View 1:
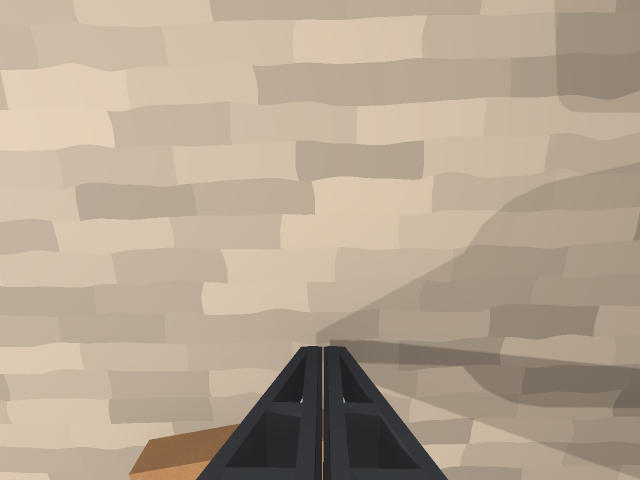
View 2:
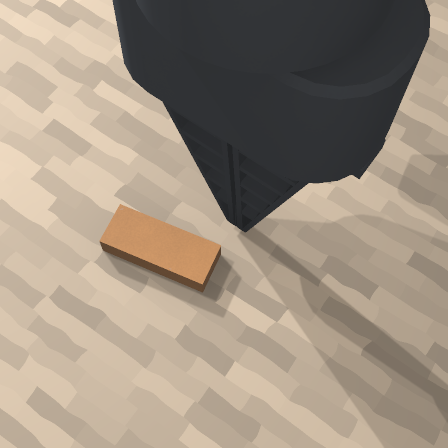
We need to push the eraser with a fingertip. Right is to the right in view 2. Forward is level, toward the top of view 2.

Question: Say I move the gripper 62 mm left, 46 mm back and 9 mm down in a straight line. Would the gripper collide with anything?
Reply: Yes
